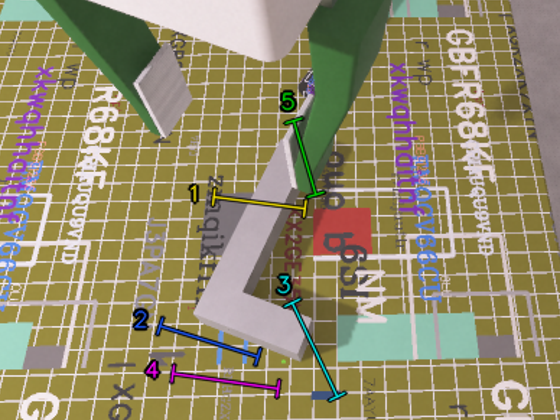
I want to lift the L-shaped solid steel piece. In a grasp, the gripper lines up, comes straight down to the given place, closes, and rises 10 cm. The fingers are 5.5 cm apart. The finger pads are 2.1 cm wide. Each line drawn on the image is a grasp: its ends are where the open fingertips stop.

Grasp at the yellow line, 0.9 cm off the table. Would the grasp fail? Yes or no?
No
